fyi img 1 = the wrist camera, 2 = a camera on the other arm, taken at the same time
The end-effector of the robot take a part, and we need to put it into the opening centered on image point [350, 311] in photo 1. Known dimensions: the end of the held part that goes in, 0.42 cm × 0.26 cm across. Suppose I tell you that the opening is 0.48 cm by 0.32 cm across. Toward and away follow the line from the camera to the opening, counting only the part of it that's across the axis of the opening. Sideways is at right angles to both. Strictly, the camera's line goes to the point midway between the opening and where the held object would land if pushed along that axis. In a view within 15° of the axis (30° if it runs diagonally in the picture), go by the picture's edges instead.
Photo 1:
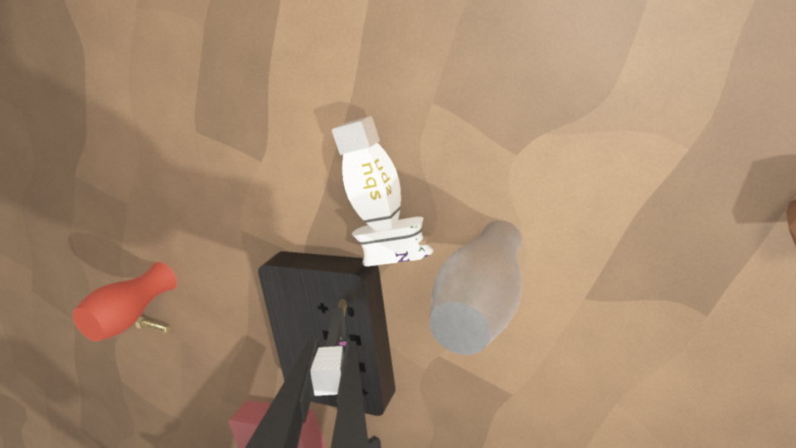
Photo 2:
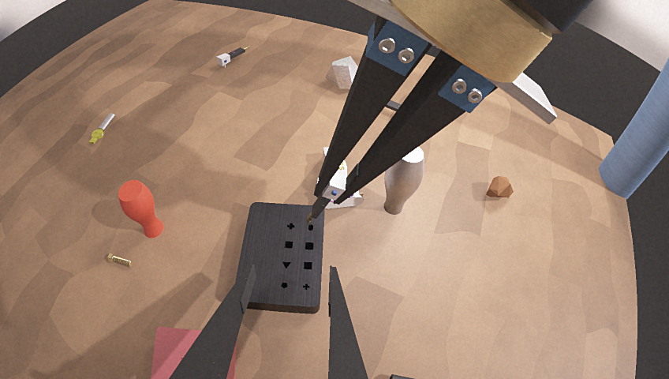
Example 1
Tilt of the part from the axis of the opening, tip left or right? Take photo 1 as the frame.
left
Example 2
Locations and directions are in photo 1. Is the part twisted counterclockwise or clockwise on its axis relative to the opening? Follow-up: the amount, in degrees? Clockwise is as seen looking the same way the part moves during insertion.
Can't tell exactly from this view: somewhere between 18.0° clockwise and 13.0° counterclockwise. I'd look again from closer, or from another side.
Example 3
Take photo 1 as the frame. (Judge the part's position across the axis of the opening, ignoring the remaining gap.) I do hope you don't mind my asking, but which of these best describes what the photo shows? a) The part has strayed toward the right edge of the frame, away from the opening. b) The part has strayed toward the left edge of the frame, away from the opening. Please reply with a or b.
b
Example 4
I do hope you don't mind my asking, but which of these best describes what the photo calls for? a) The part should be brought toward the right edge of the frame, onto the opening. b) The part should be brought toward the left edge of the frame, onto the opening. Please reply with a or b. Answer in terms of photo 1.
a
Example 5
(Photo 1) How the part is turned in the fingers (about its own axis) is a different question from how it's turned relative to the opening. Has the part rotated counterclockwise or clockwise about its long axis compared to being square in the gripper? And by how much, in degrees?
Can't tell exactly from this view: somewhere between 2.0° clockwise and 29.0° counterclockwise. I'd look again from closer, or from another side.
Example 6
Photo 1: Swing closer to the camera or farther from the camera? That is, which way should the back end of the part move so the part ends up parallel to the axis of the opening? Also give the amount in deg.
13.1° farther
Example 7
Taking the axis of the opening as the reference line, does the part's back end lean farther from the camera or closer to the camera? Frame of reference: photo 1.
closer
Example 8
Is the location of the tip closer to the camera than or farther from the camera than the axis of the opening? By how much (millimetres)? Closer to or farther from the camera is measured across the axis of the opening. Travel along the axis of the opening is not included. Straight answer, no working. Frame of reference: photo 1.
2.5 mm closer
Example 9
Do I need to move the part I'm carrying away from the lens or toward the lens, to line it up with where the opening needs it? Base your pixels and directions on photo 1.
I need to move it away from the lens.
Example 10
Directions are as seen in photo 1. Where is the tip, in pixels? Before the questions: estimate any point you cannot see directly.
x=343, y=303
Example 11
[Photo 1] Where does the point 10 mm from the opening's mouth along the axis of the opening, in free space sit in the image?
x=339, y=325
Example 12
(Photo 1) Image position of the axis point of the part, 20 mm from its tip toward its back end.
x=337, y=333
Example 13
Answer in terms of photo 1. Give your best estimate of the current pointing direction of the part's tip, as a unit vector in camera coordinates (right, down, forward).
[0.01, -0.41, 0.91]
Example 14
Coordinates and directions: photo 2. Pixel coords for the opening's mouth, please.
x=310, y=227
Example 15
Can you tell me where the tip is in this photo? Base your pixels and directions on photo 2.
x=308, y=219
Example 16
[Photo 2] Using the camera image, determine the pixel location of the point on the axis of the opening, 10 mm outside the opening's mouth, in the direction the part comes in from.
x=310, y=219
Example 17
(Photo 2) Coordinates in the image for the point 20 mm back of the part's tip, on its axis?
x=320, y=204
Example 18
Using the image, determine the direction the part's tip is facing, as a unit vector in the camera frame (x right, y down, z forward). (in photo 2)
[-0.42, 0.54, 0.73]
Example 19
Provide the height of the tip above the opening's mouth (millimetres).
1.8
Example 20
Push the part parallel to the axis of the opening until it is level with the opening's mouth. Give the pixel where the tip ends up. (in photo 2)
x=308, y=221
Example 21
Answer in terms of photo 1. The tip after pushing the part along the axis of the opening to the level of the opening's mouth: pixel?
x=345, y=301
